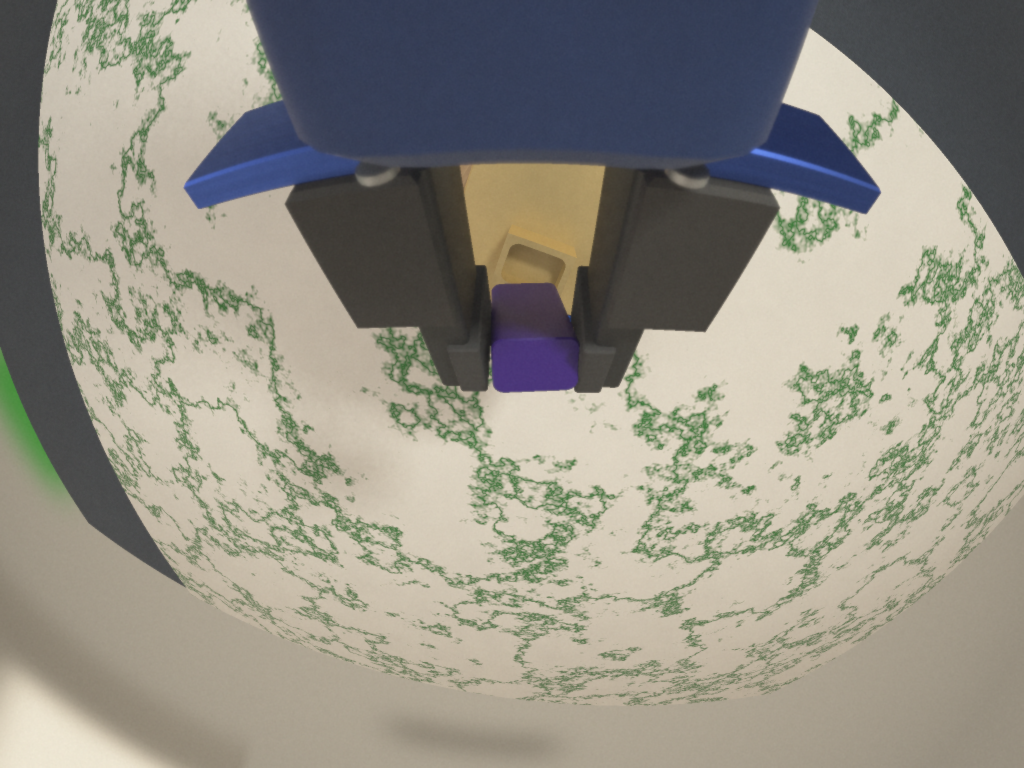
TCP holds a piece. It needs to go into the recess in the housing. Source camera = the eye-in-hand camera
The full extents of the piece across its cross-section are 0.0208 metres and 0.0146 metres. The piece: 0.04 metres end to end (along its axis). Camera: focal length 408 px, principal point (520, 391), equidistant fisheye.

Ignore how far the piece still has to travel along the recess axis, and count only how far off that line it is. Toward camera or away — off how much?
4 mm away from the camera.

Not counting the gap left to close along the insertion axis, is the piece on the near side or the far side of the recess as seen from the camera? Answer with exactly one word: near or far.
far

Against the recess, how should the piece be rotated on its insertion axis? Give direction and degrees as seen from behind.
Clockwise 20°

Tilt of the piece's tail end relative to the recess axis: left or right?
Right

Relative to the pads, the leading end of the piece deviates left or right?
Left

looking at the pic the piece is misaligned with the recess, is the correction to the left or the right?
to the right

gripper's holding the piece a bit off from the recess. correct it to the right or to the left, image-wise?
to the right
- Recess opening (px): (533, 270)
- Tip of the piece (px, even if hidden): (524, 304)
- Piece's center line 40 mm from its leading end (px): (535, 366)
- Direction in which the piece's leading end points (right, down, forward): [-0.06, -0.55, 0.83]
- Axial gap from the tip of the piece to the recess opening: 25 mm
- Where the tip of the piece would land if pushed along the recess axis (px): (527, 280)
